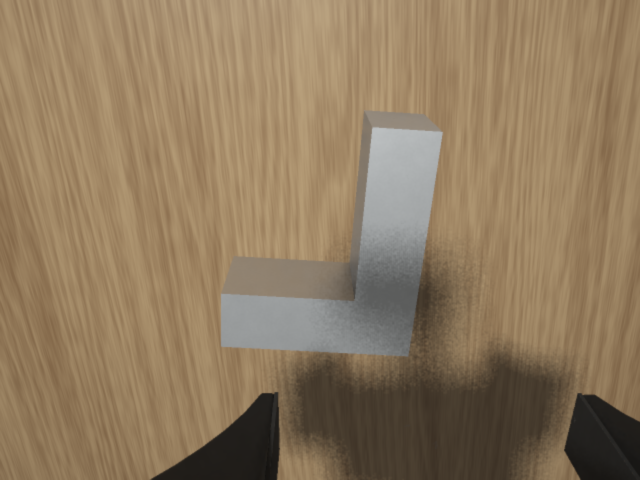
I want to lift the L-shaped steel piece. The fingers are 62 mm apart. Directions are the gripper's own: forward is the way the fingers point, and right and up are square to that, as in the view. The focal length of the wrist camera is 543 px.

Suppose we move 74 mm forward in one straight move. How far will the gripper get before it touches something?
All the way
